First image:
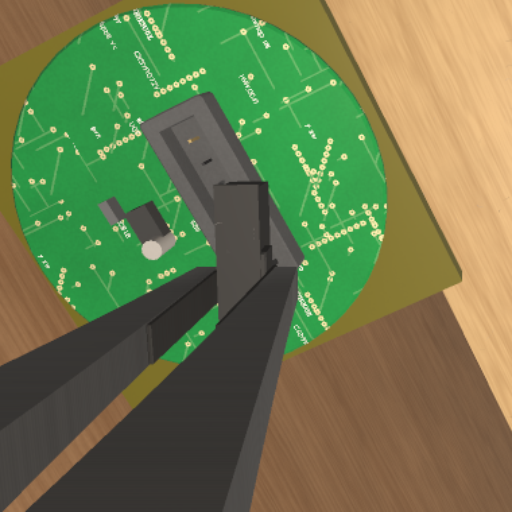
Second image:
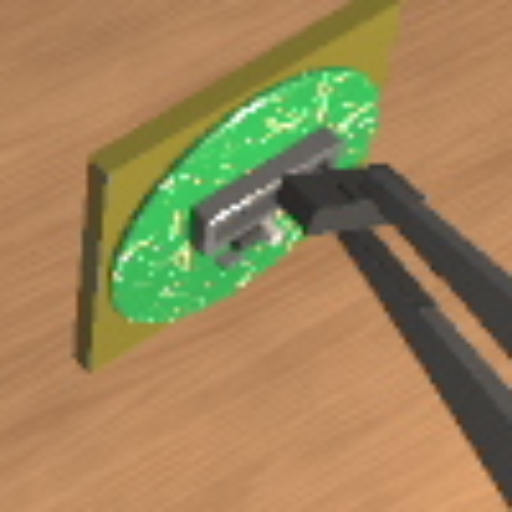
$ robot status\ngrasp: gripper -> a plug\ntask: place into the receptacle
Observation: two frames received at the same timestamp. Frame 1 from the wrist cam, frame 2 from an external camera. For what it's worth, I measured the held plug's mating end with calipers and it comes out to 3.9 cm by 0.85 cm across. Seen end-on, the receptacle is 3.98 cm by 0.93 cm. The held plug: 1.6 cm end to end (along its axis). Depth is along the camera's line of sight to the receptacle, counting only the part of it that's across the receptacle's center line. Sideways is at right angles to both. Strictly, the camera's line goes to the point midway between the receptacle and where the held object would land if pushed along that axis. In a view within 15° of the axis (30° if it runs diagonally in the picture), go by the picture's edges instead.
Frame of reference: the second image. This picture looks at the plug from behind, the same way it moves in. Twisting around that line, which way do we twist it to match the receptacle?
Counterclockwise.

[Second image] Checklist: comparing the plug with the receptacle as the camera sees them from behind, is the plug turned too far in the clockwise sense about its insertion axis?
Yes

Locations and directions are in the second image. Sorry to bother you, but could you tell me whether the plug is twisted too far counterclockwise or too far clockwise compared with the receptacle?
Clockwise

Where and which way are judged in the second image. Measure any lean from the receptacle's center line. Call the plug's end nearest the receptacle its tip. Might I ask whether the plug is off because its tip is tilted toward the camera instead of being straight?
No

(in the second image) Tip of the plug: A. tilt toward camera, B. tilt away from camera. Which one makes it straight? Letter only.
A

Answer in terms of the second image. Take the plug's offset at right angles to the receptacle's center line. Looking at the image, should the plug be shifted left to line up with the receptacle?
Yes

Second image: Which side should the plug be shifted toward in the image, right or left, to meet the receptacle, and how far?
Left, 14.9 mm
